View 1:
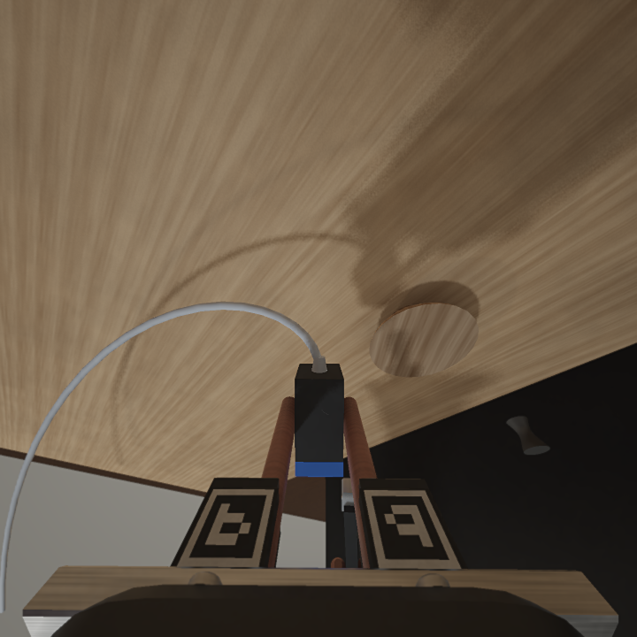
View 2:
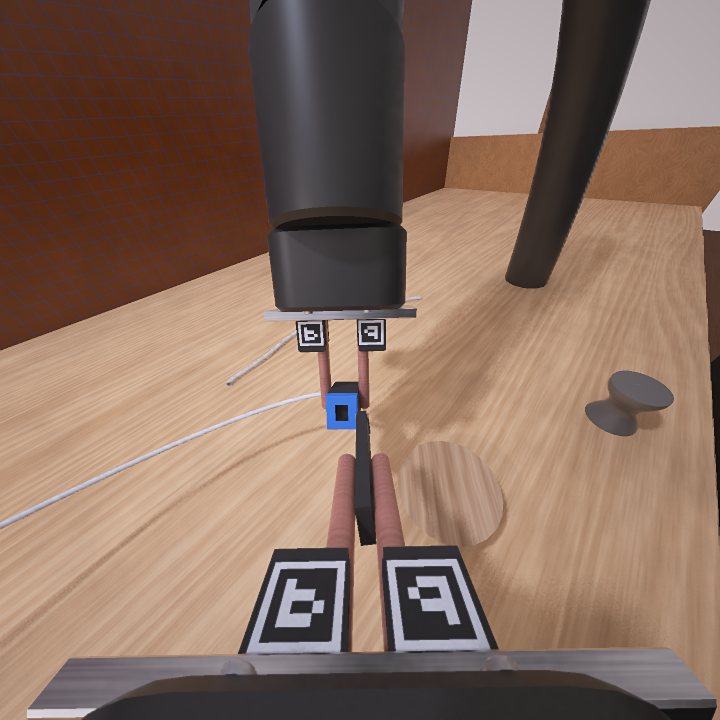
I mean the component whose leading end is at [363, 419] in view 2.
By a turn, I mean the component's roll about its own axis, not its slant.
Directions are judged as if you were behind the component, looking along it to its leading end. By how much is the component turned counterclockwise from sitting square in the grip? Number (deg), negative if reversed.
6
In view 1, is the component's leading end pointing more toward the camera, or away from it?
Toward
